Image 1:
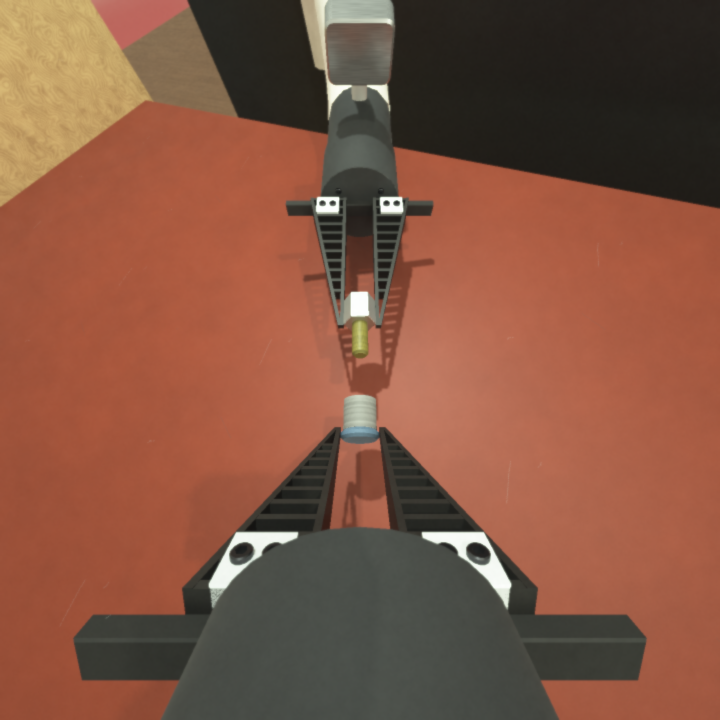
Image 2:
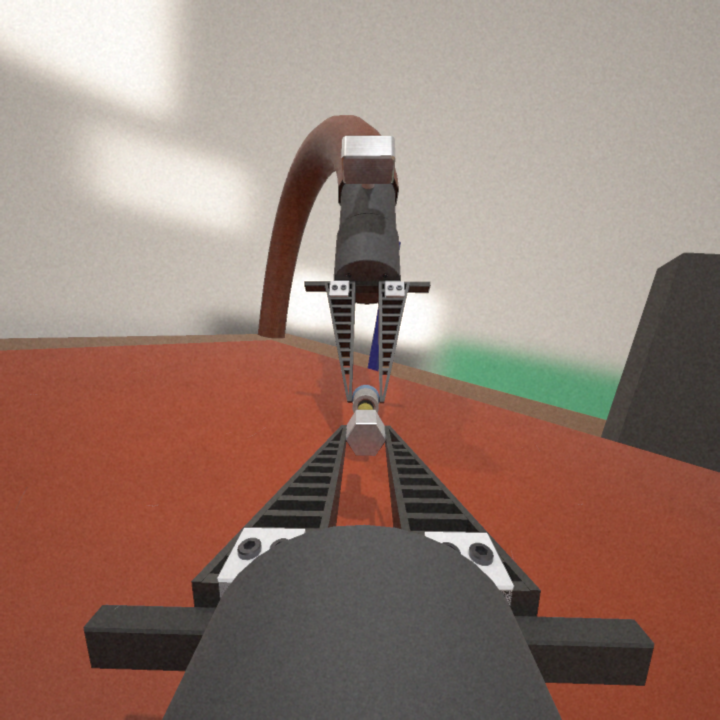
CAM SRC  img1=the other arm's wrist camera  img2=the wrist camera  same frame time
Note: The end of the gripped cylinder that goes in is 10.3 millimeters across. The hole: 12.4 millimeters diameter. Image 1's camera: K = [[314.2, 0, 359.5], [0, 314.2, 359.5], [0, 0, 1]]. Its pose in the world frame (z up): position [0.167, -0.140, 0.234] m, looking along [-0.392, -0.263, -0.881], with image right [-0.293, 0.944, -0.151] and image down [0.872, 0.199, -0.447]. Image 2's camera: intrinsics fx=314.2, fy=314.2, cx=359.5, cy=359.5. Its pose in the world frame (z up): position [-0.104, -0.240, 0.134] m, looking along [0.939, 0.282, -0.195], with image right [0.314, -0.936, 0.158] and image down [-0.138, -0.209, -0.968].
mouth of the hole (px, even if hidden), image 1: x=359, y=400
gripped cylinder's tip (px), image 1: x=360, y=355
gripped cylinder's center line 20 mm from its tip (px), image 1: x=359, y=328
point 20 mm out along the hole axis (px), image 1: x=359, y=370
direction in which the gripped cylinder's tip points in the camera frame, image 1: [0.02, 0.89, -0.46]
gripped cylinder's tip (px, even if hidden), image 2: x=365, y=410
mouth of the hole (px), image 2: x=365, y=407
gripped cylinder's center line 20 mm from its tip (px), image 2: x=365, y=422
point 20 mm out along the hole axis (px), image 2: x=365, y=417
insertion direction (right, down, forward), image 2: [0.02, -0.19, 0.98]
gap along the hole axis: 26.6 mm
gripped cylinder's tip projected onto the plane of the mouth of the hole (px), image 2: x=365, y=397
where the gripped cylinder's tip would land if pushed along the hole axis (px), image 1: x=360, y=396

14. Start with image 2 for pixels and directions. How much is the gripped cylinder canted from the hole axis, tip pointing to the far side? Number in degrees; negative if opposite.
-1

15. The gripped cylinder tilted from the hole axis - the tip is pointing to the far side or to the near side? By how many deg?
near side, 1 deg

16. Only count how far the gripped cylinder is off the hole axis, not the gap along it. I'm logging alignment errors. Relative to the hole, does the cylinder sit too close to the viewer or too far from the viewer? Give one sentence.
It sits too close to the viewer.

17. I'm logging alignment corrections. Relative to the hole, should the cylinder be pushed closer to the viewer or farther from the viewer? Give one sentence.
It should be pushed farther from the viewer.

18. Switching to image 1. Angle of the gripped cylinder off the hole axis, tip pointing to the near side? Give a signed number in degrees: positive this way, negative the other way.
+1

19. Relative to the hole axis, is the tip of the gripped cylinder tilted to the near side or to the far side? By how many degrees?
near side, 1 deg
